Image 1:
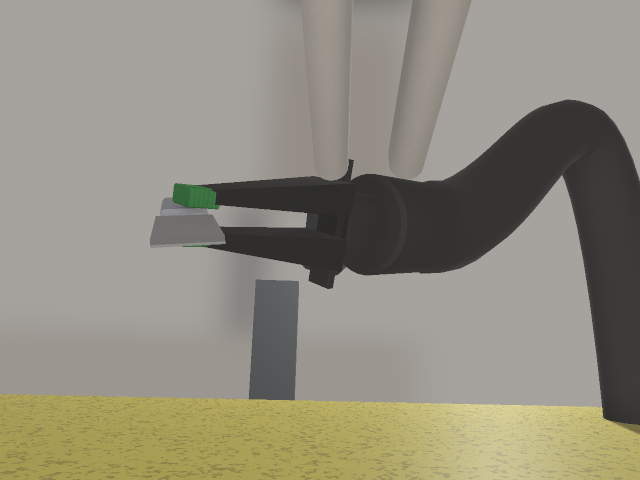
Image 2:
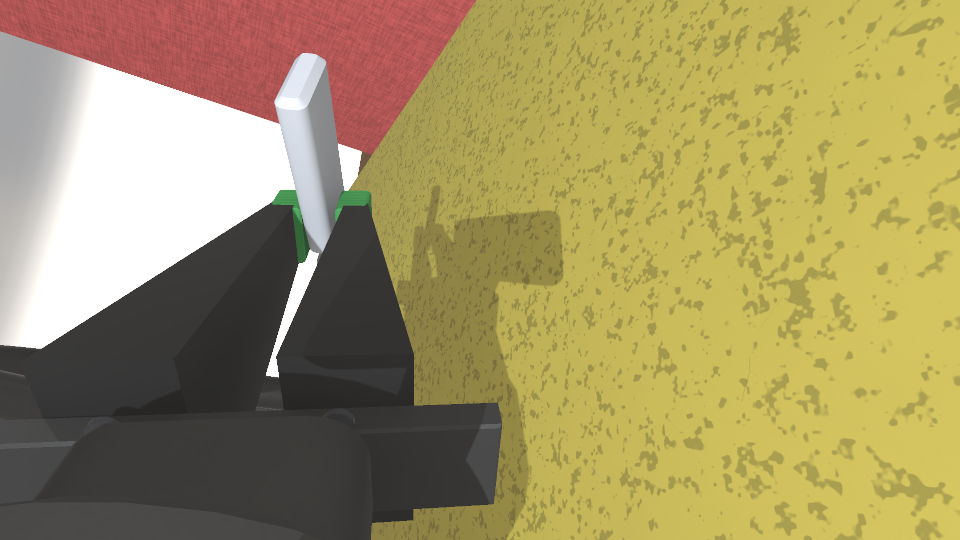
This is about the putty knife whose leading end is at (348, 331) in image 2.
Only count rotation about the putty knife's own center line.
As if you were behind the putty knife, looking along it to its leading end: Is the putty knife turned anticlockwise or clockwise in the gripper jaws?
clockwise
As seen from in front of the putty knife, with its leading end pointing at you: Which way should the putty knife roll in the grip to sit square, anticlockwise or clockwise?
clockwise
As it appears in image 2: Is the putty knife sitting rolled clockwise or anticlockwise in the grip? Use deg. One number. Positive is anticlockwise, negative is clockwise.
-9
